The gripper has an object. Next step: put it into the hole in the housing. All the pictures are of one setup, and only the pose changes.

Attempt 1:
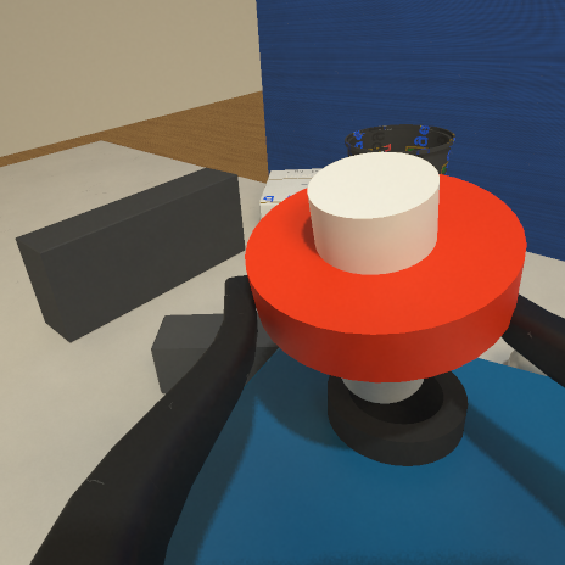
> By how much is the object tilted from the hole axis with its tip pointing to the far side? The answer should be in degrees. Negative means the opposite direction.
11.3
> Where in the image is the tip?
(381, 370)
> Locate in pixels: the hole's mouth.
(394, 389)

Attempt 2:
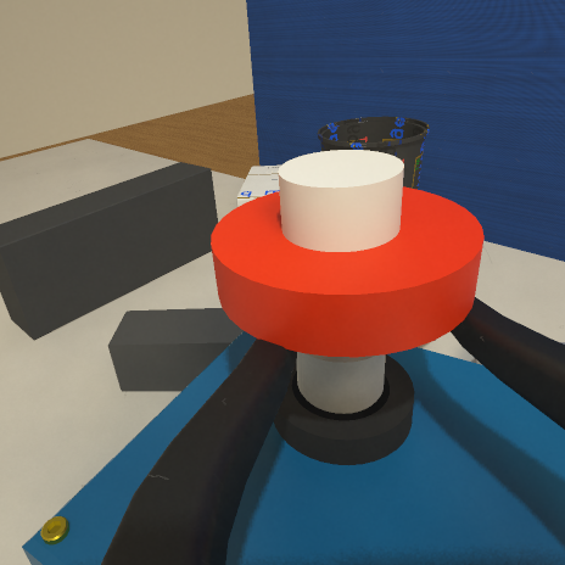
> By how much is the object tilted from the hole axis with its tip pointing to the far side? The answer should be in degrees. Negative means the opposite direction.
0.0
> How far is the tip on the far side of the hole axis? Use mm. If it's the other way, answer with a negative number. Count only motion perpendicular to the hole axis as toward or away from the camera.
0.0
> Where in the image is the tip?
(339, 384)
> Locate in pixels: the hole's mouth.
(339, 384)

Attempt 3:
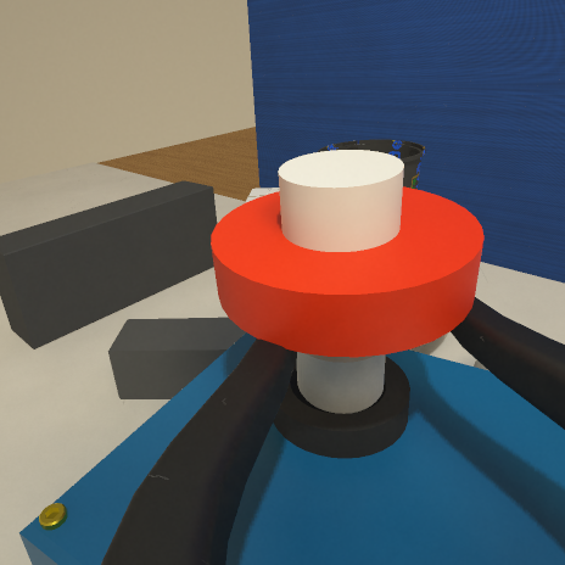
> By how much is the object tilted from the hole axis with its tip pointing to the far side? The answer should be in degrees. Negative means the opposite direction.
3.7
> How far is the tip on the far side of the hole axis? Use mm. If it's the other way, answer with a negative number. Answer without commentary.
-2.1
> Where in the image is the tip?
(339, 384)
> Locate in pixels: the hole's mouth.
(337, 381)

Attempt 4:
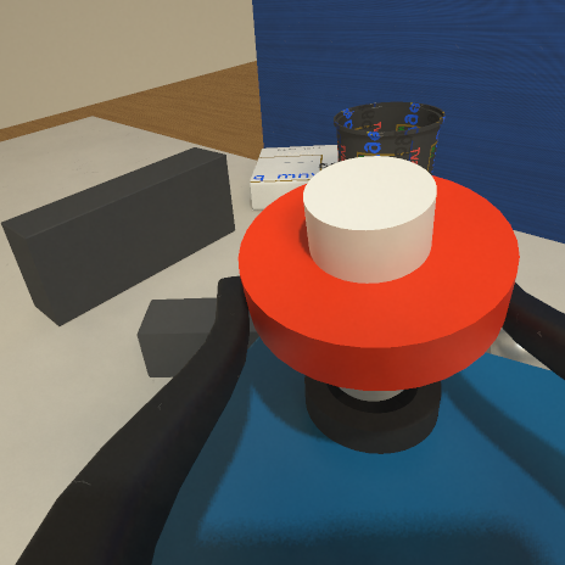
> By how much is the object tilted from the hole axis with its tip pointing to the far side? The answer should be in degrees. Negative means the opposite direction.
11.1
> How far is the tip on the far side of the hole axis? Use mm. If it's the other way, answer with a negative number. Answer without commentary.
-0.6
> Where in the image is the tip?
(370, 368)
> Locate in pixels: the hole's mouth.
(370, 378)

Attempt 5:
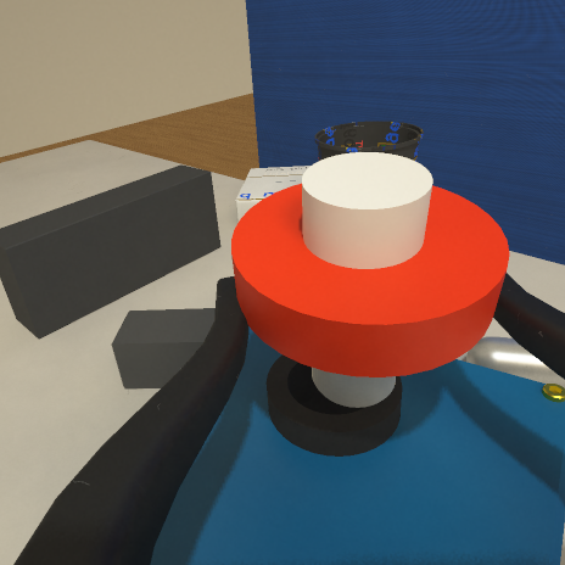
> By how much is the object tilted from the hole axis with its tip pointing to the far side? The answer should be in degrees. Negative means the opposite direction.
7.5
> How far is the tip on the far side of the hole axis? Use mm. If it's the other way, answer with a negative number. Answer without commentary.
-1.3
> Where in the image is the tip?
(352, 375)
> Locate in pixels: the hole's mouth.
(332, 381)
